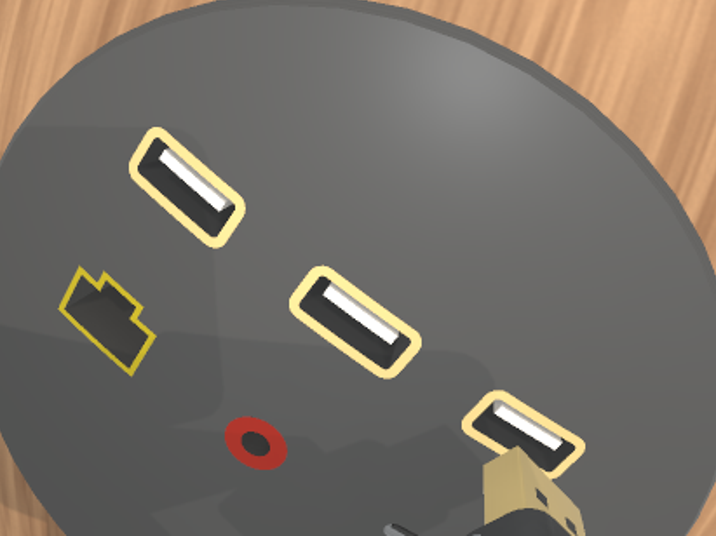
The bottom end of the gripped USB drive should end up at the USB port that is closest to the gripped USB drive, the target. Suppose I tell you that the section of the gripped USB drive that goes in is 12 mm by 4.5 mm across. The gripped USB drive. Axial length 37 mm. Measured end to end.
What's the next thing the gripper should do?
Twist the gripped USB drive 16° counterclockwise, as seen from its tail end. Then push it straight in.
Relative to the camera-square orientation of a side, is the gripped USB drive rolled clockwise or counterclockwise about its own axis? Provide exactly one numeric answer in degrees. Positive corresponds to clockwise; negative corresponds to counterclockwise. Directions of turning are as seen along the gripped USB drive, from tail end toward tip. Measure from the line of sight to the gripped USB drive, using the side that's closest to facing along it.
-28
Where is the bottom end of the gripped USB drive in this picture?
x=532, y=488
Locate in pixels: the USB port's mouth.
x=524, y=437
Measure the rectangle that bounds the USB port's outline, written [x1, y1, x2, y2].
[469, 396, 577, 473]
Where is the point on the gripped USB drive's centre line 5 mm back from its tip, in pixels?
x=536, y=518
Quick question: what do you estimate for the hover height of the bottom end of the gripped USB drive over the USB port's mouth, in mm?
10
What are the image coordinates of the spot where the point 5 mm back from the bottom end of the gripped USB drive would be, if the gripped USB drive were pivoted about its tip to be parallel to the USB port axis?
x=536, y=518
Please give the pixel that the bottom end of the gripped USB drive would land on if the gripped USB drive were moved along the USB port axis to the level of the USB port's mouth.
x=525, y=436
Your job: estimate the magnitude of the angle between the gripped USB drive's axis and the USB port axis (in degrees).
0
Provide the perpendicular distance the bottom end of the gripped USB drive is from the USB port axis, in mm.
0
